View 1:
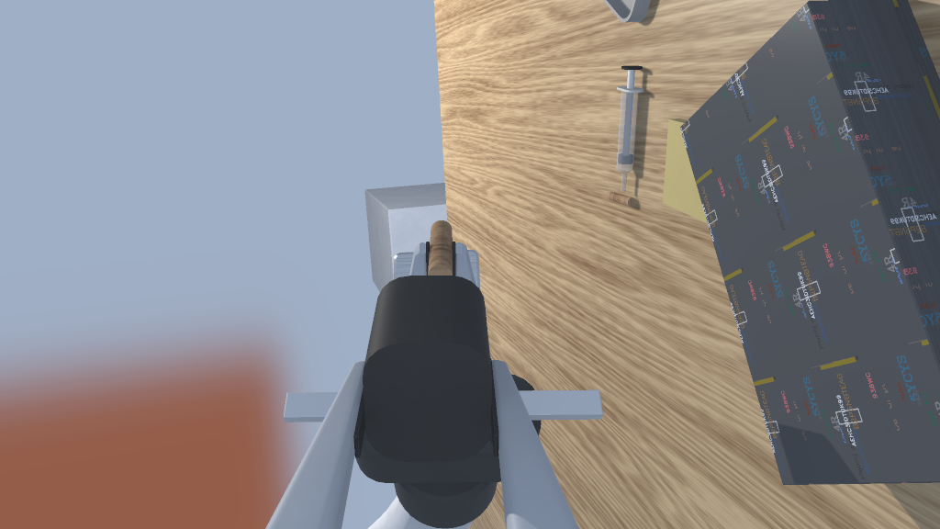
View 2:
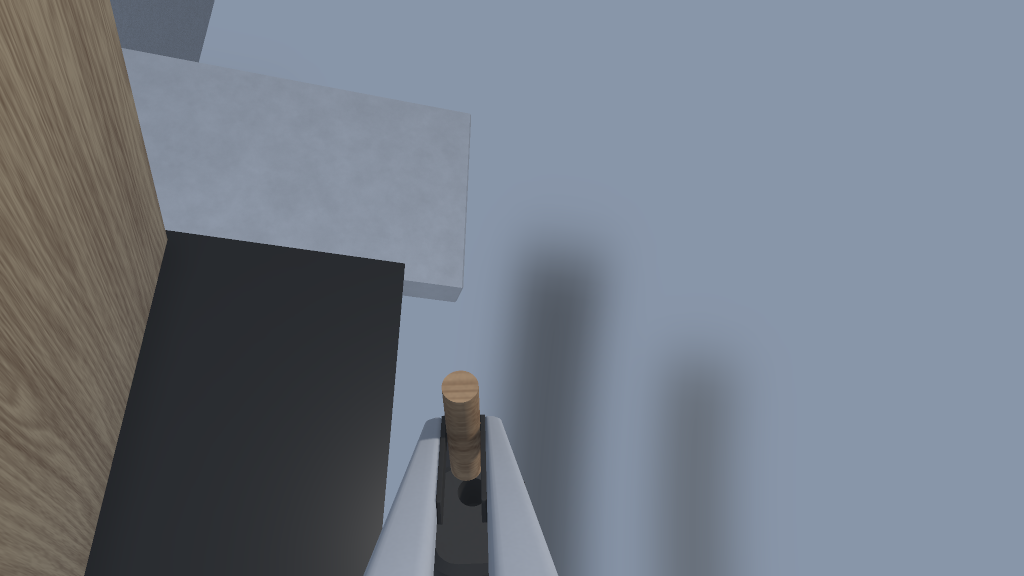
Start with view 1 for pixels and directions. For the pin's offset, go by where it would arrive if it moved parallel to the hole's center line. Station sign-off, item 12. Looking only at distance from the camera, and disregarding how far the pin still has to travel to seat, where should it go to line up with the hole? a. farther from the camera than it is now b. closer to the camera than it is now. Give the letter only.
b

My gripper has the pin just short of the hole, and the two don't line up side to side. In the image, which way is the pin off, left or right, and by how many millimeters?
Right, 1.0 mm
